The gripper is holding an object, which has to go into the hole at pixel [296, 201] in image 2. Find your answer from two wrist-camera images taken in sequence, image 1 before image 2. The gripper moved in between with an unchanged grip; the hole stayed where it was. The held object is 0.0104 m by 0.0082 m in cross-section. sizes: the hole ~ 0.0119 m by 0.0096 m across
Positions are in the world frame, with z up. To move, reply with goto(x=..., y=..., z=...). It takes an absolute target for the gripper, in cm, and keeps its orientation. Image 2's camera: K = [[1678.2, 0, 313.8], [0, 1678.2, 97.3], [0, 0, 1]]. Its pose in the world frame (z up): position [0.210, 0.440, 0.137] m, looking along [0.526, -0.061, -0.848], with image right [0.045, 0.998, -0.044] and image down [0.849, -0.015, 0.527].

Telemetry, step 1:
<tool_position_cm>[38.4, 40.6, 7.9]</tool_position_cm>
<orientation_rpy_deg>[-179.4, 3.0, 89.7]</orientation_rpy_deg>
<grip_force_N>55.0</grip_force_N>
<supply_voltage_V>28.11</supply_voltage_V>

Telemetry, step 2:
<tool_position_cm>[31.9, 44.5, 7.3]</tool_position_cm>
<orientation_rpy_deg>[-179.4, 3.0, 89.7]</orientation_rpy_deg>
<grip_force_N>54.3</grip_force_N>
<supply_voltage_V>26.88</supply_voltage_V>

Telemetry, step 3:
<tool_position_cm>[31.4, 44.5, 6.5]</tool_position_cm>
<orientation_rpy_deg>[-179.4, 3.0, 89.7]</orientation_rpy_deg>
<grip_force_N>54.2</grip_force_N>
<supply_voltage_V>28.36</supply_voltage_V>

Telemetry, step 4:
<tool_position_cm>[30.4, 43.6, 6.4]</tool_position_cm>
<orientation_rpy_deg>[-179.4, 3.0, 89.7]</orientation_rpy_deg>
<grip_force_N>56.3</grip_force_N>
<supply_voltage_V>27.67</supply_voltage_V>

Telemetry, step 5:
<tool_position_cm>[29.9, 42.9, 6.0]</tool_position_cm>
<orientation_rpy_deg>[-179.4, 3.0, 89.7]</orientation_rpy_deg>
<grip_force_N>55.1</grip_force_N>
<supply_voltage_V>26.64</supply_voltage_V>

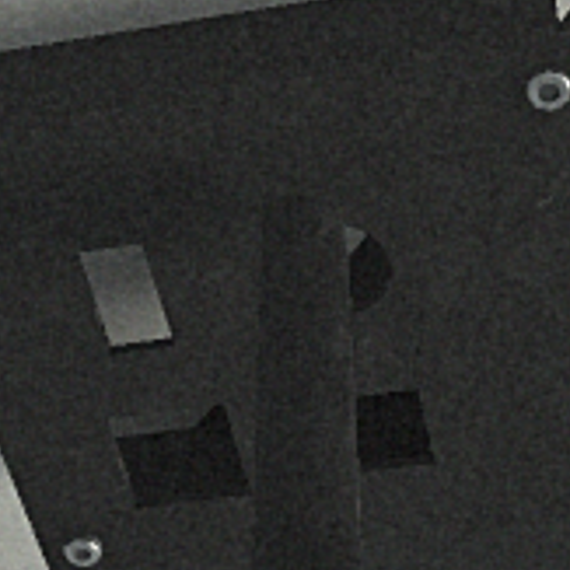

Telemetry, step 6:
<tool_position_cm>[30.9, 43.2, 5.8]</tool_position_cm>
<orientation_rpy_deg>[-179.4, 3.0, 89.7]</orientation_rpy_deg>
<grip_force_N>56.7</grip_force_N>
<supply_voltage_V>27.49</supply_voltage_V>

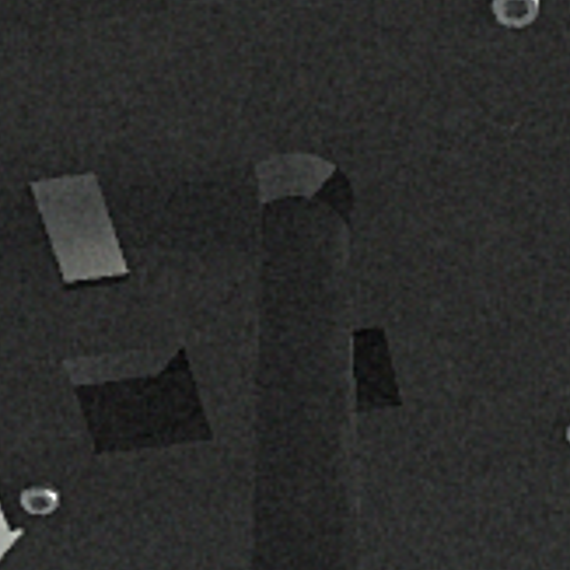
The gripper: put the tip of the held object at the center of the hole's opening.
goto(x=30.8, y=43.2, z=5.3)
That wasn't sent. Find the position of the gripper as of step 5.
[29.9, 42.9, 6.0]
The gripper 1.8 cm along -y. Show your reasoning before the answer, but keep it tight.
Now at [30.9, 43.2, 5.8]
Move by [0.0, -1.8, 0.0]
x: 30.9 + 0.0 = 30.9
y: 43.2 - 1.8 = 41.4
z: 5.8 + 0.0 = 5.8
=> goto(x=30.9, y=41.4, z=5.8)
